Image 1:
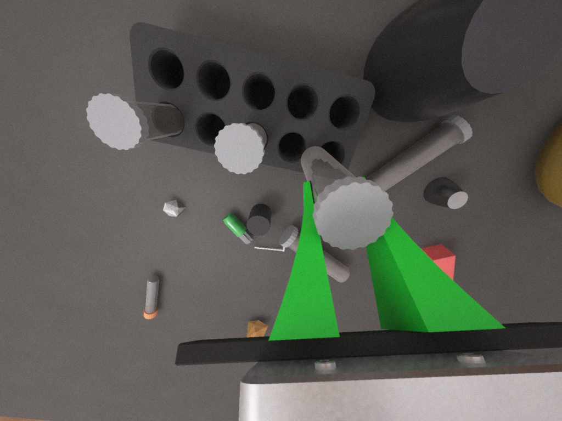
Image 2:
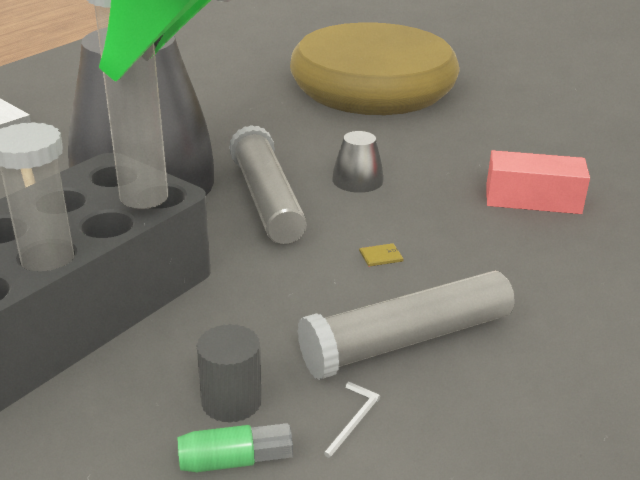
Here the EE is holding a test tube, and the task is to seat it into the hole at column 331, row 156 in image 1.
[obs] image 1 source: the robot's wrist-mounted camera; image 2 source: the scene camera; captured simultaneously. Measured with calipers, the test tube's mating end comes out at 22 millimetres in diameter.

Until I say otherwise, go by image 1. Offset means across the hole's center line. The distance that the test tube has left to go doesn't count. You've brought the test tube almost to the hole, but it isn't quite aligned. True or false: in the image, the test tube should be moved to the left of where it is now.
False
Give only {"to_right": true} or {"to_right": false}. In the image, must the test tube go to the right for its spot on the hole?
{"to_right": true}
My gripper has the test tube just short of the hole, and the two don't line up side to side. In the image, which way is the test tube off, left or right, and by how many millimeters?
Left, 14.8 mm
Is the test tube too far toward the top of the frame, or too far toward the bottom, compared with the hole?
Too far toward the bottom
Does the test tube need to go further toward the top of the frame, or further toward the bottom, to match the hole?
Further toward the top
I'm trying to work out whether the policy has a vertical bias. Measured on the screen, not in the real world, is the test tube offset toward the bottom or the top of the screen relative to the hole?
Bottom
